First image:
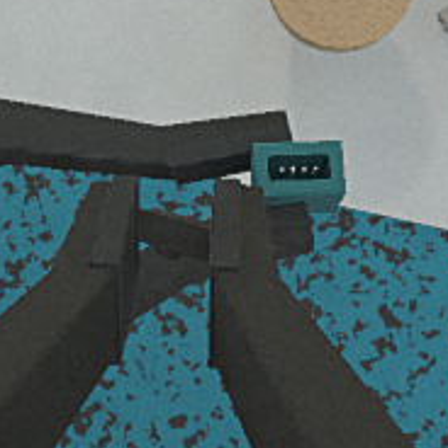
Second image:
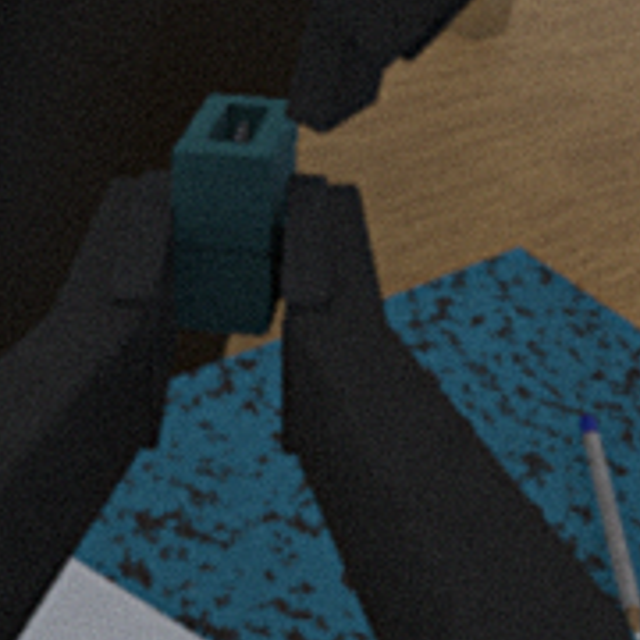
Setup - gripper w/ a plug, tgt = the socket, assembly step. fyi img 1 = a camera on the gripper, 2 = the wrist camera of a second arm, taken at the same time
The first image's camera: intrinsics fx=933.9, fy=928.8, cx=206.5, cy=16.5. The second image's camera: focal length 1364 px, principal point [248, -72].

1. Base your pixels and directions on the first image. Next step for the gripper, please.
Tilt the plug's rear end 12° up in the image, pivoting on its leading end. Turn it 18° counterclockwise, as seen from its rear end. Shift the plug 25.3 mm right and 15.4 mm up in the image. Then slide it straight in.
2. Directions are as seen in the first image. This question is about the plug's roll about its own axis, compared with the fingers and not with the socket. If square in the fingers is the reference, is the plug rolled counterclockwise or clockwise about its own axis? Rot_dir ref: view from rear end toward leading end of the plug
clockwise
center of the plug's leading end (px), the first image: [181, 228]
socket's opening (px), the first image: [299, 167]
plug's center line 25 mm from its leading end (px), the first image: [172, 234]
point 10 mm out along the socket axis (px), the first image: [302, 156]
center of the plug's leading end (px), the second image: [331, 110]
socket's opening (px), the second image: [239, 122]
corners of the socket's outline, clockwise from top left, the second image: [227, 102], [271, 106], [251, 144], [204, 140]
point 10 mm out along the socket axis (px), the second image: [240, 45]
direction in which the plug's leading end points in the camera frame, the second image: [-0.22, 0.94, 0.27]
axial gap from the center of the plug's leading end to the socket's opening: 11.9 mm
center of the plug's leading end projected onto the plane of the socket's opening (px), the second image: [327, 218]
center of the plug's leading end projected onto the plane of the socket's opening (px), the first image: [183, 237]
